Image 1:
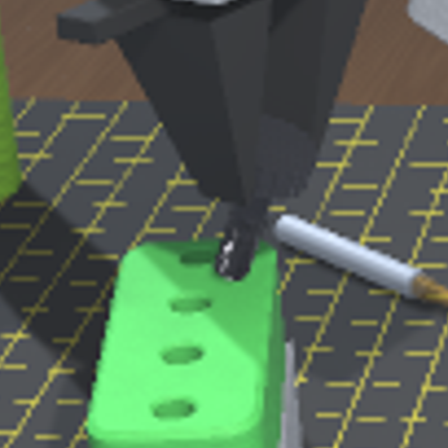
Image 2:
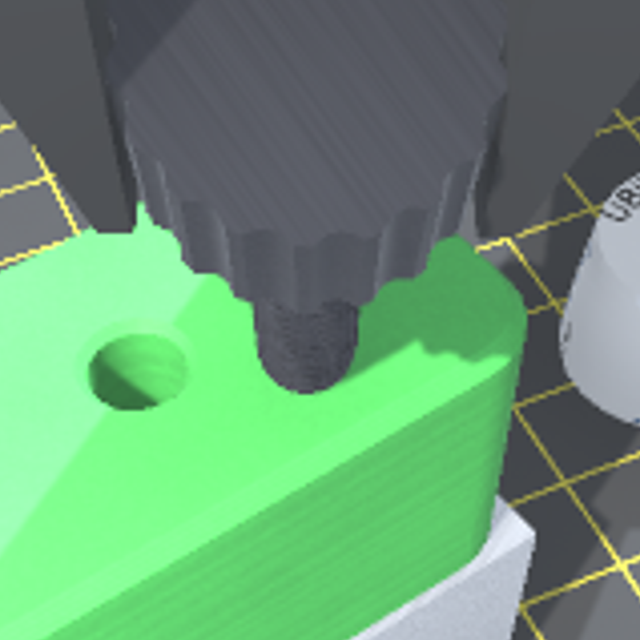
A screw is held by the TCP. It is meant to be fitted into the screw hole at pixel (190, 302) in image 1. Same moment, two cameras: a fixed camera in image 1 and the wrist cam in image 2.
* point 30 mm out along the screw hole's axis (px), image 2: (58, 54)
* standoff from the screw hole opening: 1.9 mm
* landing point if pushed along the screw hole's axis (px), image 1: (231, 275)
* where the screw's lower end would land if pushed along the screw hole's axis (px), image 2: (306, 361)

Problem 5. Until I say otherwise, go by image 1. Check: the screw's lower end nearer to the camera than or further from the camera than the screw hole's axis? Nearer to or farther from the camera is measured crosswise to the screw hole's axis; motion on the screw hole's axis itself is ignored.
further

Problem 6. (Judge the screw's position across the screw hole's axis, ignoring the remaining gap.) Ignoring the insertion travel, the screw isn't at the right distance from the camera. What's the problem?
It's too far from the camera.
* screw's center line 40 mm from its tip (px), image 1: (270, 149)
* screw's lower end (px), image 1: (231, 269)

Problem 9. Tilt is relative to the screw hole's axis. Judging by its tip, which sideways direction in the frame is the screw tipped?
Left

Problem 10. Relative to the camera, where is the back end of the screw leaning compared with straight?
Toward the camera
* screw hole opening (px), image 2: (135, 363)
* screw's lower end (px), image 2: (306, 346)
